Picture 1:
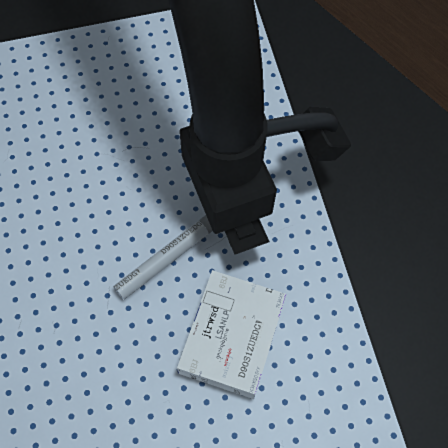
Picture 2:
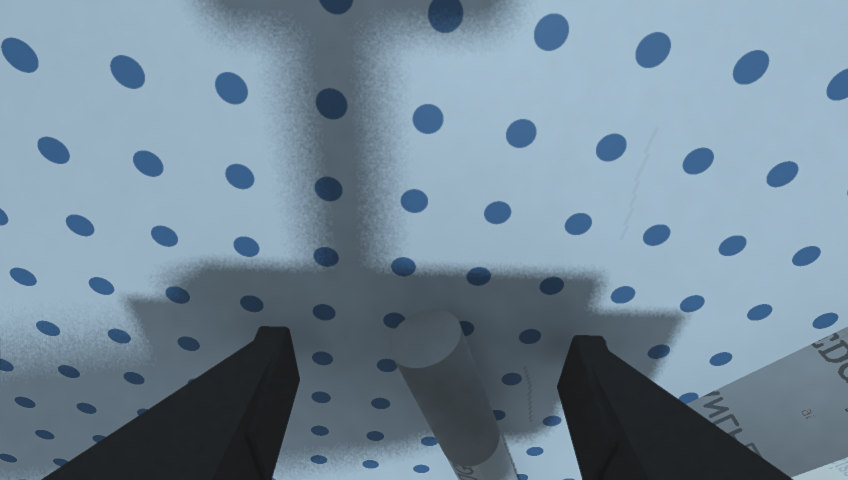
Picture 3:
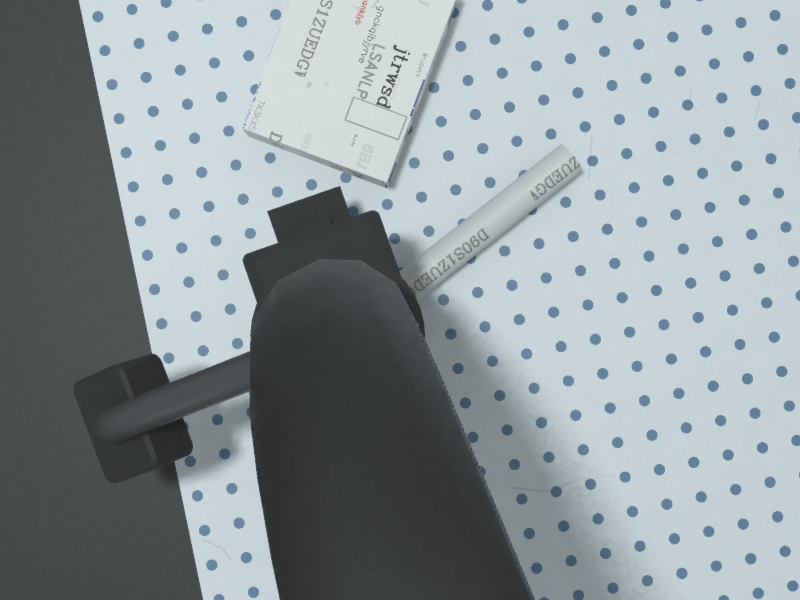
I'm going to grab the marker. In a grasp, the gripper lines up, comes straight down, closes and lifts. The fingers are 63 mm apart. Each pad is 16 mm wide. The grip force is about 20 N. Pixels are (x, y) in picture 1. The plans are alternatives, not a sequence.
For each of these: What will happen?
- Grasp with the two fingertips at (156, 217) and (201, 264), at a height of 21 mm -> The fingers miss it, and close on air.
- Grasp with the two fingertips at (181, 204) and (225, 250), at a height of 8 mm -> It's held firmly, and lifts cleanly.
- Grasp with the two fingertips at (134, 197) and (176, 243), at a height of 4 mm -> A finger hits the marker on the way in.
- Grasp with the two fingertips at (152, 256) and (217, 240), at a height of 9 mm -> A finger hits the marker on the way in.
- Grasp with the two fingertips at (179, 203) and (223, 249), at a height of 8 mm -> It's held firmly, and lifts cleanly.
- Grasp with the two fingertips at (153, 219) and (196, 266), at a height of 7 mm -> It's held firmly, and lifts cleanly.
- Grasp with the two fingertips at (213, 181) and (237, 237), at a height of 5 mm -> It's held firmly, and lifts cleanly.
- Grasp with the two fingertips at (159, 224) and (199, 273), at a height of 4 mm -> A finger hits the box on the way in.
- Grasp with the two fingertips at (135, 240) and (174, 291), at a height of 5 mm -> It's held firmly, and lifts cleanly.
